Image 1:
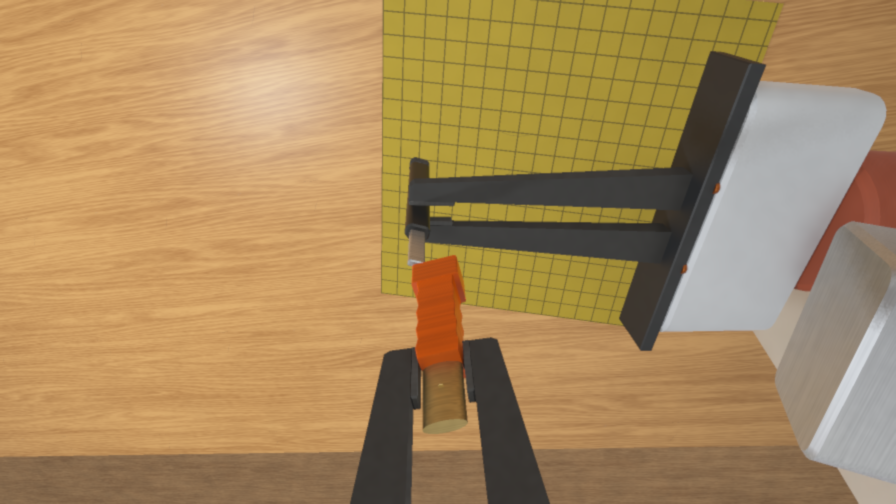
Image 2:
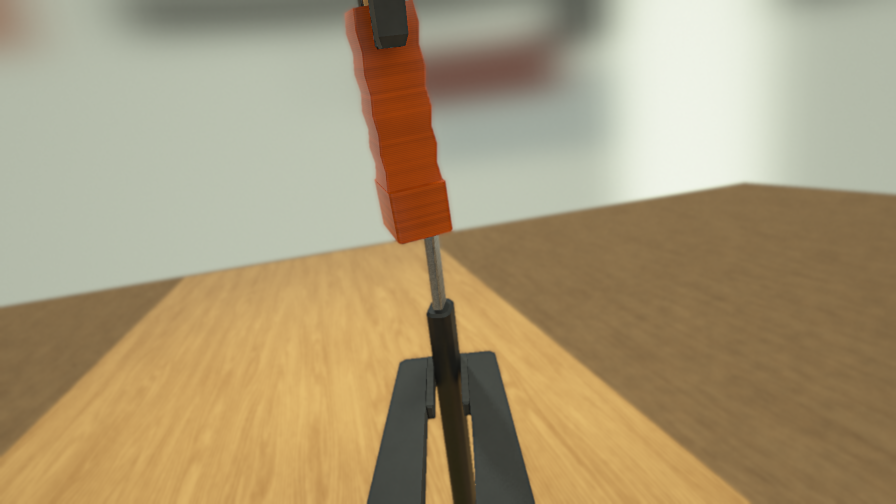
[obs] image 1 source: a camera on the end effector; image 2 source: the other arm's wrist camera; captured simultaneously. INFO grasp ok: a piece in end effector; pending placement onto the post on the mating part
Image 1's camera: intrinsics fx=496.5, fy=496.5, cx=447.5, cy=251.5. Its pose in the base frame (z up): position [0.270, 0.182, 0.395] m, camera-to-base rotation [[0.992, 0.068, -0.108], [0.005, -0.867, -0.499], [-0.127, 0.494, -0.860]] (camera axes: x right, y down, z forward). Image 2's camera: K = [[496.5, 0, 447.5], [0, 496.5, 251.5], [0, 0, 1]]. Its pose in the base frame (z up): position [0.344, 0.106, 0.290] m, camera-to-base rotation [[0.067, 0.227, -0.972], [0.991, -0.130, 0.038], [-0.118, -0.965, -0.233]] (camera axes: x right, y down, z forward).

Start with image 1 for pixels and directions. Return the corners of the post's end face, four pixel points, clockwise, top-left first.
[408, 259], [425, 263], [423, 269], [407, 266]
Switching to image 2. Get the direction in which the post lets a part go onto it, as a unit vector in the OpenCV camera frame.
[0.11, 0.91, 0.39]
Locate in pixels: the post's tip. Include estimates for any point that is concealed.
[429, 220]
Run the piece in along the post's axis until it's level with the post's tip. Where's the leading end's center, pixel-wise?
[417, 232]
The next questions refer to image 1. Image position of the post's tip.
[416, 264]
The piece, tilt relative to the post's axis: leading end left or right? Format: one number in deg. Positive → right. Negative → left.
0
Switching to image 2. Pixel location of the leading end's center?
[416, 227]
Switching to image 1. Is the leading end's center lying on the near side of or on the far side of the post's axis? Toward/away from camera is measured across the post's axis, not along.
Far side
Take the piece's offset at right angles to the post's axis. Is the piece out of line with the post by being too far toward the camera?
No
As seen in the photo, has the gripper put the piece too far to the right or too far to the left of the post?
It has put it too far to the right.
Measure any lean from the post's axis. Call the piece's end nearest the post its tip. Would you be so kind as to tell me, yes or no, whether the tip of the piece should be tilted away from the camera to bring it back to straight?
Yes
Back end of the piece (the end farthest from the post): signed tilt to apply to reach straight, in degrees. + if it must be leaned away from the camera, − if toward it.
-2°
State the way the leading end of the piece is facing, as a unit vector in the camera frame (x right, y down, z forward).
[-0.04, -0.53, 0.85]
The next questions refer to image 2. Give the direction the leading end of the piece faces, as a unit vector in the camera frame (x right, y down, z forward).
[0.14, 0.91, 0.39]
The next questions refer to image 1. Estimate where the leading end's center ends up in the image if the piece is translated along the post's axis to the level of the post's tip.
[438, 271]
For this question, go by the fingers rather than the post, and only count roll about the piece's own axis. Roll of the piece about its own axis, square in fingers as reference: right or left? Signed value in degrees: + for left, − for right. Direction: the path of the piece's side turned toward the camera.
7
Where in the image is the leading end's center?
[438, 273]
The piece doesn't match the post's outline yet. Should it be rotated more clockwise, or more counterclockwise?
It should be rotated more clockwise.
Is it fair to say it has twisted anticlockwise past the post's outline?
Yes
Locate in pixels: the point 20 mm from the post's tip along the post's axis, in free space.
[415, 305]
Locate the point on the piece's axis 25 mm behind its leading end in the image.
[440, 330]
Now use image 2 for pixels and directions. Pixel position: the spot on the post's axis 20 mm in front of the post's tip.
[416, 119]
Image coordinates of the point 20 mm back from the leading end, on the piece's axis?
[397, 120]
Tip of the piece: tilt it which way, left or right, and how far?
2° to the left
